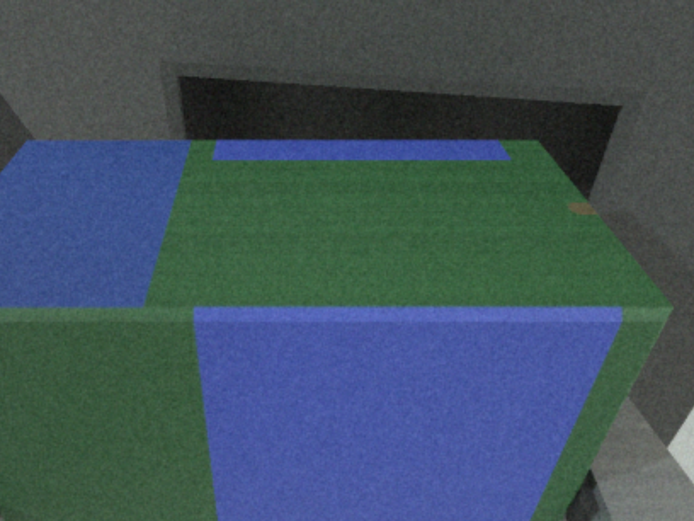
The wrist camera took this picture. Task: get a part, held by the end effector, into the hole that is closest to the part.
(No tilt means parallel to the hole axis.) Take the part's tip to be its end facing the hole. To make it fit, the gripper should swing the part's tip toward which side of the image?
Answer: Right
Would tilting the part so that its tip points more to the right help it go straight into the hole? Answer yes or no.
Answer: yes
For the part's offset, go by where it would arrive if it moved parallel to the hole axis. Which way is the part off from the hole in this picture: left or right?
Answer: left
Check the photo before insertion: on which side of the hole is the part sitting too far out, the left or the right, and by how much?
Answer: The left, 9.4 mm
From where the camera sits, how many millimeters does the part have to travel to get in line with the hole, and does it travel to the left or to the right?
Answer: 9.4 mm, to the right
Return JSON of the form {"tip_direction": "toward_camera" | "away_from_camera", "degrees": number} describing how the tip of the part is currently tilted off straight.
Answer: {"tip_direction": "away_from_camera", "degrees": 6}
